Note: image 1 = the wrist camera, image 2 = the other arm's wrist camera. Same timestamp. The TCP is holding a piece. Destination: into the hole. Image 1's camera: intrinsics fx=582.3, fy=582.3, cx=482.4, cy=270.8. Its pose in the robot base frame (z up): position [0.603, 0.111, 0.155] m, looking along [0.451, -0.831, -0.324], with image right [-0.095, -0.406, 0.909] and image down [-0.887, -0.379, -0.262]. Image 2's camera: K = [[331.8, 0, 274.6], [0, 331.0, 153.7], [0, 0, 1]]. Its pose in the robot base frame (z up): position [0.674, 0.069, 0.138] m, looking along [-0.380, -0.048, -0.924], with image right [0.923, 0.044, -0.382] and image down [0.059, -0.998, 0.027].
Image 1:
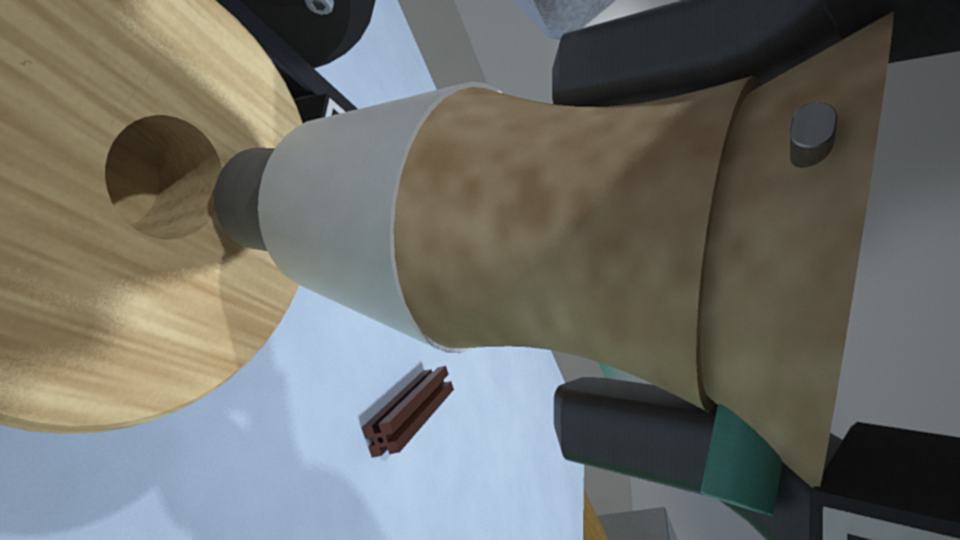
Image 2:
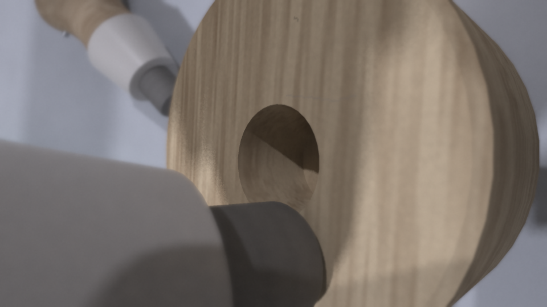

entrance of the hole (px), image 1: (169, 178)
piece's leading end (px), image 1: (257, 198)
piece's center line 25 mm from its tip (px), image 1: (375, 211)
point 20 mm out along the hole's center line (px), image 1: (267, 183)
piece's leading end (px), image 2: (279, 259)
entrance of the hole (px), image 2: (273, 162)
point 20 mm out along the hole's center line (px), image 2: (138, 163)
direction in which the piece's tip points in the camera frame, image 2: [0.74, 0.04, 0.67]
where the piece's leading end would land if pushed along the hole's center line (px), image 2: (288, 256)
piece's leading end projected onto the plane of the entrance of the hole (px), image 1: (250, 198)
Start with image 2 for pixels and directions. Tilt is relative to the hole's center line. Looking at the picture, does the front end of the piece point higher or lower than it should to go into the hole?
lower
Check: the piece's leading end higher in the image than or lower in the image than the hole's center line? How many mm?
lower, 13.7 mm
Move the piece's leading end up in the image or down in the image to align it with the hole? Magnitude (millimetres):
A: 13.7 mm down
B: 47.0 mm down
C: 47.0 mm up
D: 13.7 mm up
D
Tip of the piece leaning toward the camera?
Yes
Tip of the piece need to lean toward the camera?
No
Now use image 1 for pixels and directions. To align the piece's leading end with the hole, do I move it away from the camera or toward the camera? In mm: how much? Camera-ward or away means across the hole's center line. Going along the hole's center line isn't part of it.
toward, 13.5 mm
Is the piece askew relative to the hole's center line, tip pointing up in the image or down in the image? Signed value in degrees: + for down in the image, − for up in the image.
-1.2
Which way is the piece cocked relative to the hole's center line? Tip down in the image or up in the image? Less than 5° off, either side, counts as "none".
none
